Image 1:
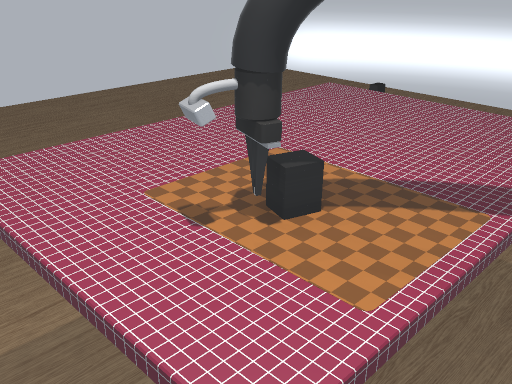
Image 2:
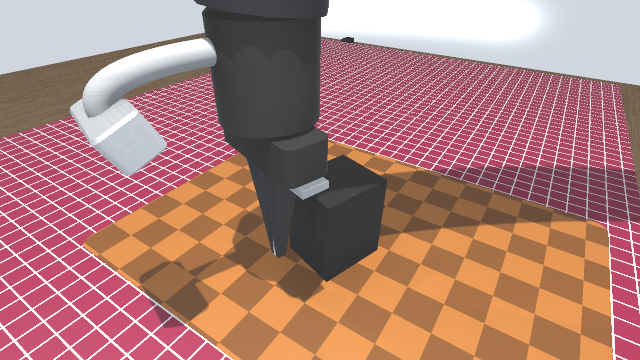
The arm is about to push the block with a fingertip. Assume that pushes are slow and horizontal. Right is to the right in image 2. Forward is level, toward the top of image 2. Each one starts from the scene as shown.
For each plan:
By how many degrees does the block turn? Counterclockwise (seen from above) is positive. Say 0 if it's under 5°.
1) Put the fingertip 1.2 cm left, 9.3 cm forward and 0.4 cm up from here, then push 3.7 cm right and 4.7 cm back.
17
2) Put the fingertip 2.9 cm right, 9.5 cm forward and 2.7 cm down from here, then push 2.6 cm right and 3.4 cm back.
-29
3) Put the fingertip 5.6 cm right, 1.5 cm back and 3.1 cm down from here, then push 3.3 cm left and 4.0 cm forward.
-44
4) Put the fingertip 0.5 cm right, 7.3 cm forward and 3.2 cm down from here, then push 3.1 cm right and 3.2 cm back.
23
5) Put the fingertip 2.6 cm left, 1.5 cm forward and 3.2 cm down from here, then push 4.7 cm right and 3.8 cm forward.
-9
